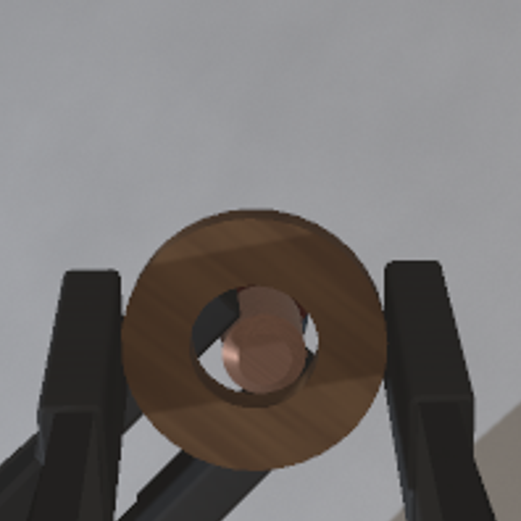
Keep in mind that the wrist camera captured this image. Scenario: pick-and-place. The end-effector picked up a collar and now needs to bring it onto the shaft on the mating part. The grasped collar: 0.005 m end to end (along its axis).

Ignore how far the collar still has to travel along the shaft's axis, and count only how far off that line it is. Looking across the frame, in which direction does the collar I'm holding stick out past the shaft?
To the left.
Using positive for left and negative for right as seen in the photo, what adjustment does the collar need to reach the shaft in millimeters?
-1.0 mm
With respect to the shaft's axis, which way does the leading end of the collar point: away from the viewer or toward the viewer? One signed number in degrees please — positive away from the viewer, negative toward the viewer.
0
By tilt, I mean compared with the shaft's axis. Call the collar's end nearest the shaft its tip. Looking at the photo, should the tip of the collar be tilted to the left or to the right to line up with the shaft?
To the left.
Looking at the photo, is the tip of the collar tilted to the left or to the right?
To the right.
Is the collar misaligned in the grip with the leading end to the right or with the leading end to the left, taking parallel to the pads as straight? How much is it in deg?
2° right
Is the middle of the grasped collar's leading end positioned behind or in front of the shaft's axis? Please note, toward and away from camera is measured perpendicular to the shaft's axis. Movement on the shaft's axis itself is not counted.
In front
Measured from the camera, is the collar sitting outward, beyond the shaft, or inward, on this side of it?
Inward
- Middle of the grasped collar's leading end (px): [255, 334]
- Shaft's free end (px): [264, 359]
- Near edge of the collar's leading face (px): [245, 208]
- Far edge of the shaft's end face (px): [266, 384]
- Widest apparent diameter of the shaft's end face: 54 px
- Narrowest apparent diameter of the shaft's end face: 51 px
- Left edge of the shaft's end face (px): [237, 361]
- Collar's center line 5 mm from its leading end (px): [254, 347]
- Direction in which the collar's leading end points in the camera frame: [0.02, -0.31, 0.95]
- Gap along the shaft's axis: 7.1 mm
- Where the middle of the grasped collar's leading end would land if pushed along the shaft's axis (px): [254, 317]
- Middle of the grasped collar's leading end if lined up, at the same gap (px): [266, 377]
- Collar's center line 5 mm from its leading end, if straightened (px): [256, 346]
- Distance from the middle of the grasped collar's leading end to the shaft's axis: 6.0 mm
